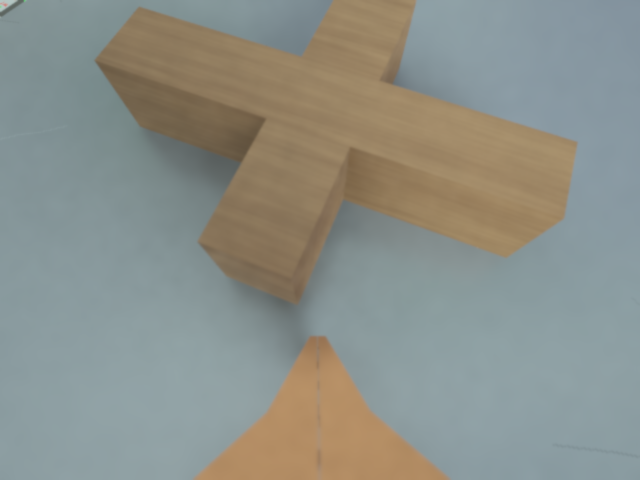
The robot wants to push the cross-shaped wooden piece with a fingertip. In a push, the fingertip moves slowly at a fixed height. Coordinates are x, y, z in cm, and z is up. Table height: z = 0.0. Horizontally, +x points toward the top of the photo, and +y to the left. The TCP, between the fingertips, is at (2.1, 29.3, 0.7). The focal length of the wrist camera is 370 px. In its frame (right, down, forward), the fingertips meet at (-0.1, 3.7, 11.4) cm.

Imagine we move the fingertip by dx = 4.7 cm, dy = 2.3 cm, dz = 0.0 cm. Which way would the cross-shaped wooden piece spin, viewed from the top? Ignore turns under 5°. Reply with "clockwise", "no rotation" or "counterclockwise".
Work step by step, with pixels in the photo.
The push goes from (318, 359) to (252, 220).
In the photo, it goes mostly up.
The center of mass is at (323, 133). Projected to the push's height, it's at (323, 149).
The push's line passes left of the center of mass.
Pushing up, left of the center of mass, turns it clockwise.
Answer: clockwise

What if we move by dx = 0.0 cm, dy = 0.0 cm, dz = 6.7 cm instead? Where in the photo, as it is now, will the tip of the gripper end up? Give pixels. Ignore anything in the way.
(317, 327)

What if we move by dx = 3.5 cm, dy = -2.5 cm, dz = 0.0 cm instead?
(390, 252)

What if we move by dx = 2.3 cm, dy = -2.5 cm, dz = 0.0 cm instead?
(395, 287)
